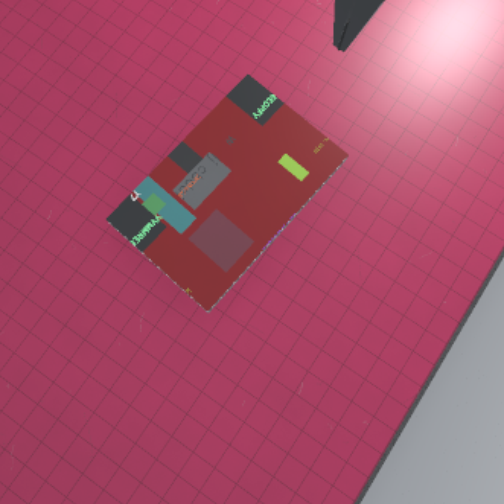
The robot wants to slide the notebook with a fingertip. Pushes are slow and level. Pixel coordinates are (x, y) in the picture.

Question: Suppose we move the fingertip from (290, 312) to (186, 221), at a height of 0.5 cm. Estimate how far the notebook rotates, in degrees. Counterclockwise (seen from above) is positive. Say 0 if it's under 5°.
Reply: -29
